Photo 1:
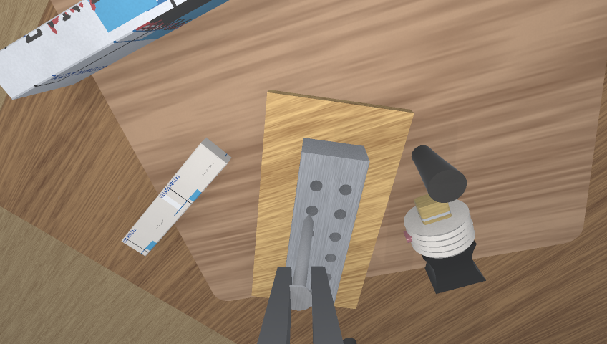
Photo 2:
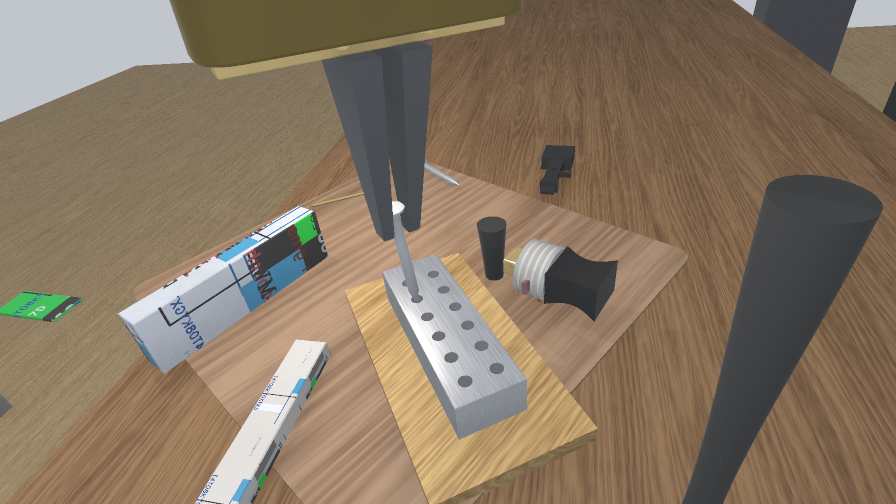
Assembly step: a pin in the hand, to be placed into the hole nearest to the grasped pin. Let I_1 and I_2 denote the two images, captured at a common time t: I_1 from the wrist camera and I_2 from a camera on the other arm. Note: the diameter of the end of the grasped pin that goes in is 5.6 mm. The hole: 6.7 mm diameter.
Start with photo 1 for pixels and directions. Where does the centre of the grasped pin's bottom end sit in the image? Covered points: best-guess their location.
(309,214)

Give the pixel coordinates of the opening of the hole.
(312,210)

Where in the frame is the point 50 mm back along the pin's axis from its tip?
(299,280)

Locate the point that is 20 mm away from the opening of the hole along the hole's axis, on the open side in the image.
(311,233)

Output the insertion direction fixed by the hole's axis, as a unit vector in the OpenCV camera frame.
[0.04, -0.44, 0.90]

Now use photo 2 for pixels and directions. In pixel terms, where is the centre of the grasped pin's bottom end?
(416,301)

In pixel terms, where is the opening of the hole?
(417,299)

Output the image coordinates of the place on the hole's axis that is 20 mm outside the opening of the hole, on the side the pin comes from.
(411,270)

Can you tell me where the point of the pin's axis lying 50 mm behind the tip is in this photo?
(396,225)

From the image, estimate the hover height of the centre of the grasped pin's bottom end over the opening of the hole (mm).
0 mm

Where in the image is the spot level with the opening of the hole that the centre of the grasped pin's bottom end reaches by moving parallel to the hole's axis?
(416,302)

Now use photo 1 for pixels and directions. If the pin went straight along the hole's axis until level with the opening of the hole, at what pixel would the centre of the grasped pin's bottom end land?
(309,214)

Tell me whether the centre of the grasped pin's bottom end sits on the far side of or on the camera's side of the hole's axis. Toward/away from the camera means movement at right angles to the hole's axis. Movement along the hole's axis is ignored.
Far side

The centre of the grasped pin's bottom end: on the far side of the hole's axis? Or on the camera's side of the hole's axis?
Far side

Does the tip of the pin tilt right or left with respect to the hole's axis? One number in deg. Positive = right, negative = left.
3

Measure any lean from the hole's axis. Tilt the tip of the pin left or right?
Left

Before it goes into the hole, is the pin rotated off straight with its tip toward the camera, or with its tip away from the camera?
It's rotated with its tip away from the camera.

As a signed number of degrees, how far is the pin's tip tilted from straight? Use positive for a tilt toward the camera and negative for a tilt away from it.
-2°
